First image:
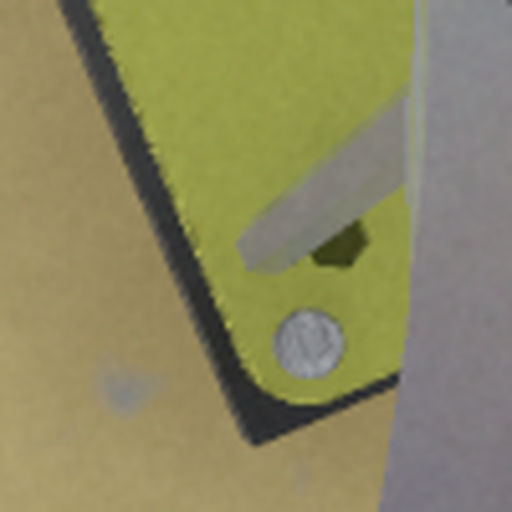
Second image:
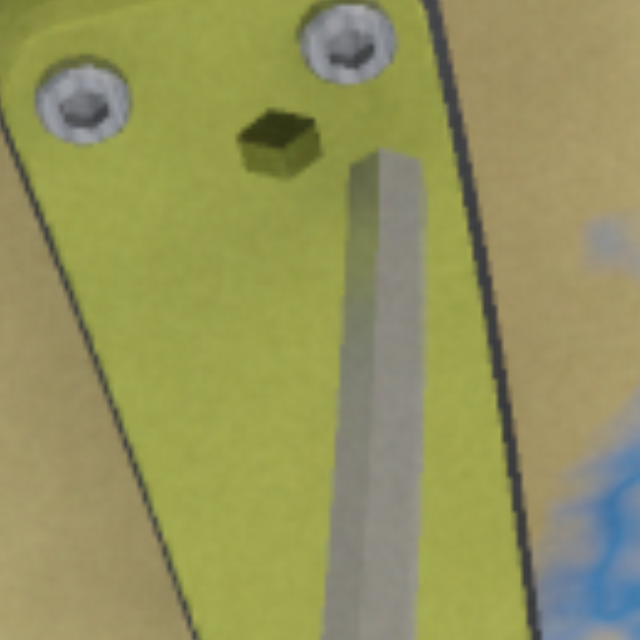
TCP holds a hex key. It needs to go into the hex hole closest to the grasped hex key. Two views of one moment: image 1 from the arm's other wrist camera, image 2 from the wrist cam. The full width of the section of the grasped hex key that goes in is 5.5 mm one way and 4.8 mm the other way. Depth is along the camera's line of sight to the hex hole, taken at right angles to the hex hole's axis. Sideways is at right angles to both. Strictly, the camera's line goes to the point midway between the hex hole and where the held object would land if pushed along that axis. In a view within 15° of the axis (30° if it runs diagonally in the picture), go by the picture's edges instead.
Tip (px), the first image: (264, 247)
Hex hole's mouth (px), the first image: (336, 236)
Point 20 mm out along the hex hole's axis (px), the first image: (364, 227)
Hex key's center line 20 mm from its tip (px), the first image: (325, 198)
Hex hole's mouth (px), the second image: (280, 145)
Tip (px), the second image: (388, 174)
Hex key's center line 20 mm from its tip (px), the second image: (381, 398)
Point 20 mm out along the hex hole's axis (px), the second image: (327, 334)
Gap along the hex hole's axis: 3 mm
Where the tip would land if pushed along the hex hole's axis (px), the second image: (378, 144)
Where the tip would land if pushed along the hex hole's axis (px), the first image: (261, 248)
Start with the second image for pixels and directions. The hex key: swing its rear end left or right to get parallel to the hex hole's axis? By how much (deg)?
12 degrees right
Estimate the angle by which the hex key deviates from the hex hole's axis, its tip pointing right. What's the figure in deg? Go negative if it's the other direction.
12
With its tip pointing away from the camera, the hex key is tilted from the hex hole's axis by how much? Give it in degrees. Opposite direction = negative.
-4
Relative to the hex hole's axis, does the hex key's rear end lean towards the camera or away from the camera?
Away
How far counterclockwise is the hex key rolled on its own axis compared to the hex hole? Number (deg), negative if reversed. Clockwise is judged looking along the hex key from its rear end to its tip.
1
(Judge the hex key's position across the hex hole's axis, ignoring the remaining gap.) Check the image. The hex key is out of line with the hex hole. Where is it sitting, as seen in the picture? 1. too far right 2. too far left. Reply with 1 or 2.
1
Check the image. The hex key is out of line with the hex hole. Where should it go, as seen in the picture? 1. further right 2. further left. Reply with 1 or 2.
2
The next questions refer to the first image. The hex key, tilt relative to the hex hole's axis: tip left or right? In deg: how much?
9 degrees left
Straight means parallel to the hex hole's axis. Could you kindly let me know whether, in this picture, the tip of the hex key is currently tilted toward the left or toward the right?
The tip is tilted toward the left.
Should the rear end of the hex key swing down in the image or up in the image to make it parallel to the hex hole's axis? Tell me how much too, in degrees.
9 degrees down
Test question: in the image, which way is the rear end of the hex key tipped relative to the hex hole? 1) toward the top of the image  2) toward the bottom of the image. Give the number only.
1
